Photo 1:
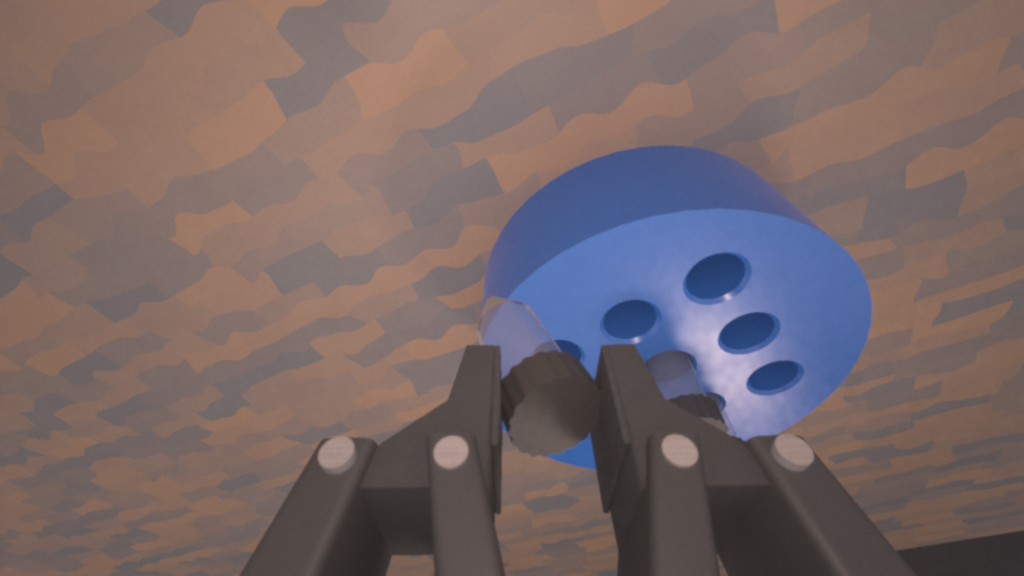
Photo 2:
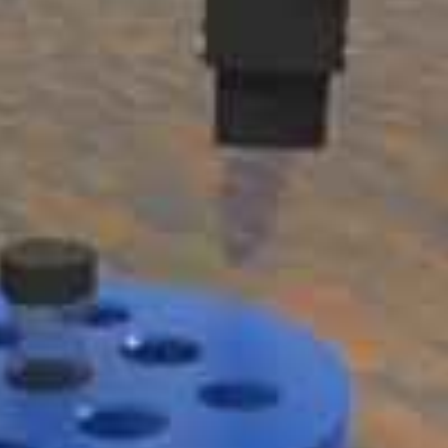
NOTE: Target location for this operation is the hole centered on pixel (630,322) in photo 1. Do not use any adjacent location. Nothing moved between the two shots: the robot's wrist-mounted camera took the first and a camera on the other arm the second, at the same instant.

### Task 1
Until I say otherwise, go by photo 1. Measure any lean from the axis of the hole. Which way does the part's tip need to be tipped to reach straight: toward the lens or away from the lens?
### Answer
Toward the lens, by 7°.
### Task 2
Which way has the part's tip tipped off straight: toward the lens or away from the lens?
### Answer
Away from the lens, by 7°.
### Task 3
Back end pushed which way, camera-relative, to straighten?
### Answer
Away from the camera.
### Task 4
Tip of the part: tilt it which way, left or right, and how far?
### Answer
19° to the right
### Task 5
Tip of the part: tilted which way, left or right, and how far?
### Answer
19° to the left
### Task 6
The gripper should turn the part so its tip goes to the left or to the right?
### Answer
So the tip goes to the right.
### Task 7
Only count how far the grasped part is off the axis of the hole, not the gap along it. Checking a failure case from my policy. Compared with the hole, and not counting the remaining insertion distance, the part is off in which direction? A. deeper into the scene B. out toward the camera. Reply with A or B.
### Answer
B
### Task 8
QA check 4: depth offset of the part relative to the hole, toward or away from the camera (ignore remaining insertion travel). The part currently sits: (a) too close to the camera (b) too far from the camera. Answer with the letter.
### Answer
a
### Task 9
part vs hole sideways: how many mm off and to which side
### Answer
37.0 mm, left
